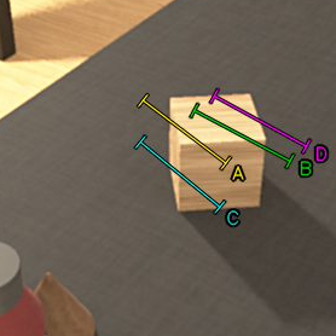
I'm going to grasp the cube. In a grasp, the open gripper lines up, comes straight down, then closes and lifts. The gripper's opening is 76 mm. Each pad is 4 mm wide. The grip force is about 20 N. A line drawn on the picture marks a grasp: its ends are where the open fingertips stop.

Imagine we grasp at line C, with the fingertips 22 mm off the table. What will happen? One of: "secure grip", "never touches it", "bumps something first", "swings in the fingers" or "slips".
slips
